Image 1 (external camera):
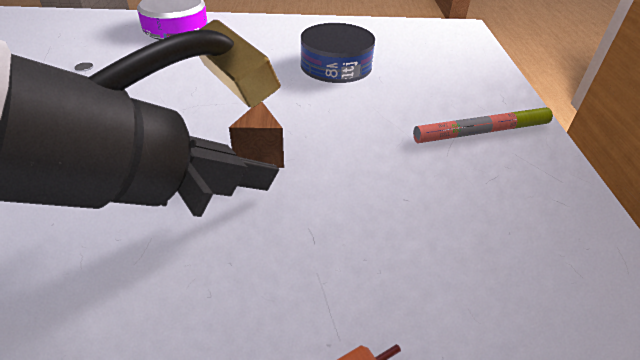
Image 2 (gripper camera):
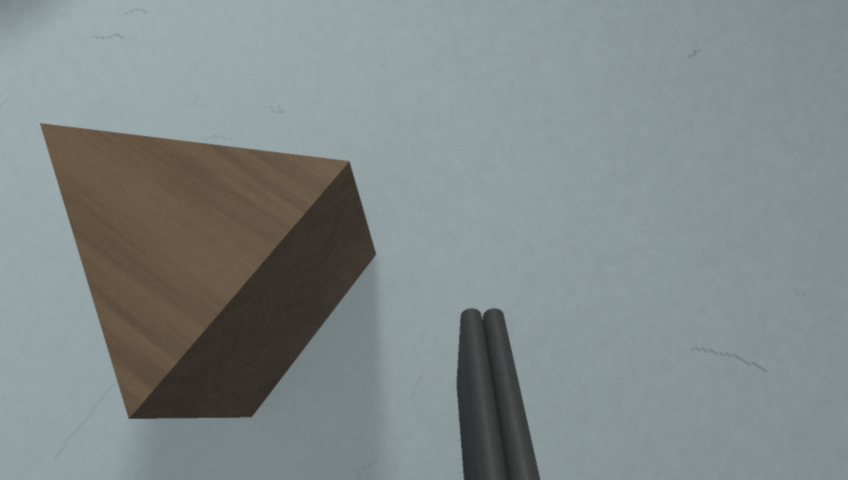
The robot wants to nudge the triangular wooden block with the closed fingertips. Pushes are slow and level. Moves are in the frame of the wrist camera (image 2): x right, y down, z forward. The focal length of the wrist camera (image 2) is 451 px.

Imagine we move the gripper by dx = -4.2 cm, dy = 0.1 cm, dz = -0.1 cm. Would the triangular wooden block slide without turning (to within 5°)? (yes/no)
no

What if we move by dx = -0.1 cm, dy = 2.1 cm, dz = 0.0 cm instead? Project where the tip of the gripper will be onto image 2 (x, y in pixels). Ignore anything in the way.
(474, 466)
